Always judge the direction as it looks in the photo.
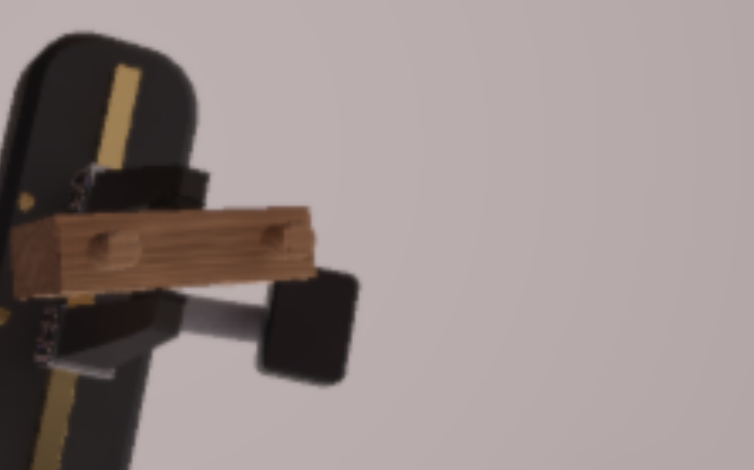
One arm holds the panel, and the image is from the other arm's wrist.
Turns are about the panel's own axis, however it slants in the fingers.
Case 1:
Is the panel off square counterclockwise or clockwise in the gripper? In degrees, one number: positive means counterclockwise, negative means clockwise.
+17
